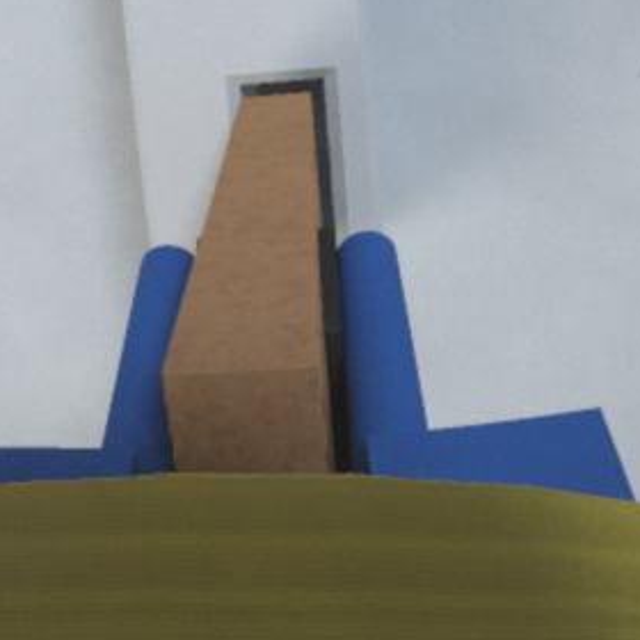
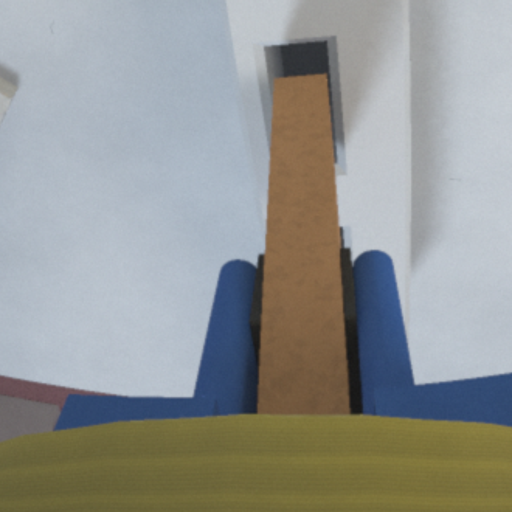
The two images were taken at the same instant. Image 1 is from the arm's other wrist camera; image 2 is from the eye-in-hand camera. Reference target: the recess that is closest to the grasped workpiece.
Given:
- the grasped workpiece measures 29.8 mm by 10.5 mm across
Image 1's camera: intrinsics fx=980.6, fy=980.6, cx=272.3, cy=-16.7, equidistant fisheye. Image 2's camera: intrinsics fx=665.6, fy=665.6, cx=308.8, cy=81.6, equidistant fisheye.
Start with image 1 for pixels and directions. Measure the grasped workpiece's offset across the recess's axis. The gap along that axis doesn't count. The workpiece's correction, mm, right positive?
0.9 mm
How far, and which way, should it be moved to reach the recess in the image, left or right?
0.9 mm right
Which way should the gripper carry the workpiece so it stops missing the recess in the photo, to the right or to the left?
It should carry it to the right.
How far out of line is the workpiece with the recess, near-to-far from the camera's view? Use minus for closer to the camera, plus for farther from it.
-1.1 mm
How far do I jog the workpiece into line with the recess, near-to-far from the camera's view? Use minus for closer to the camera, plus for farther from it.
+1.1 mm
